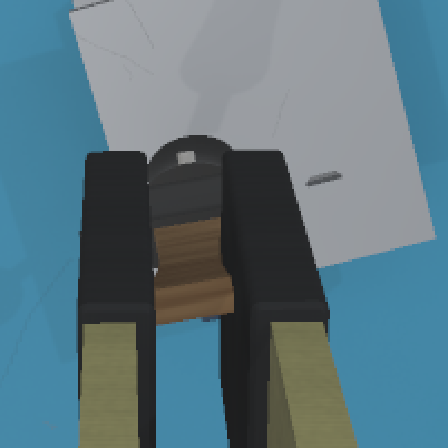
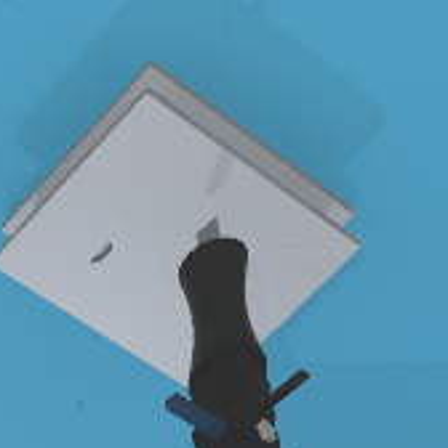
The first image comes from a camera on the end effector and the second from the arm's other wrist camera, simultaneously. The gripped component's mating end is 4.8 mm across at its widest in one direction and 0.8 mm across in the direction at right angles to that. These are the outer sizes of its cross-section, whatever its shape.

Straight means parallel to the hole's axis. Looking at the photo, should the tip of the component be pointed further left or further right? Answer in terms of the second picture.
It should be pointed further right.
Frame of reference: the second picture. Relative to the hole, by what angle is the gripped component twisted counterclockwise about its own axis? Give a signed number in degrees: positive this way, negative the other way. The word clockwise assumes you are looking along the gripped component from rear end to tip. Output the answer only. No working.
-4.7
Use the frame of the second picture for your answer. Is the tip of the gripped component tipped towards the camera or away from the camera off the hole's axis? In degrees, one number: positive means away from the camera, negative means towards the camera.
-3.9
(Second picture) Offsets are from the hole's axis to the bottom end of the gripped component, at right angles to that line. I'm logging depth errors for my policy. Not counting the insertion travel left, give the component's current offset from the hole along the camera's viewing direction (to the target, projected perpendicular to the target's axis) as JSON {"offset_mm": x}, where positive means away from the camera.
{"offset_mm": -9.2}
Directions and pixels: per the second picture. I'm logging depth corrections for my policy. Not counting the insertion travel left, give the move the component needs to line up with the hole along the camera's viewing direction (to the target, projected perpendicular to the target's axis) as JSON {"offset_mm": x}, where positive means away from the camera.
{"offset_mm": 9.2}
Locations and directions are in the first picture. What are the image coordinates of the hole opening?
(323, 178)
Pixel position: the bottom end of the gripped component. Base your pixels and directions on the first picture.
(193, 157)
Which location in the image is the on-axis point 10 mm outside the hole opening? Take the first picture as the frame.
(331, 198)
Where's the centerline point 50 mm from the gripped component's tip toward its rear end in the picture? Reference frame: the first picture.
(191, 228)
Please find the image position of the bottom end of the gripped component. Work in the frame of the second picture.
(208, 226)
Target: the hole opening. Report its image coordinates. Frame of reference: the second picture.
(102, 253)
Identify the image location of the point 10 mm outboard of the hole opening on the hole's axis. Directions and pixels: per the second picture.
(96, 289)
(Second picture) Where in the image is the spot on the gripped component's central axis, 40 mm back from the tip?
(231, 408)
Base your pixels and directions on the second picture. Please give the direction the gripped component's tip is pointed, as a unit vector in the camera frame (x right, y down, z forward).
[-0.15, -0.47, 0.87]
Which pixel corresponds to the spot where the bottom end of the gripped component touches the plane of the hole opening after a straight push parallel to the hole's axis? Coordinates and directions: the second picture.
(208, 215)
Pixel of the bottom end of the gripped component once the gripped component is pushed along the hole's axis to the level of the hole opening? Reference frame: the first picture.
(192, 151)
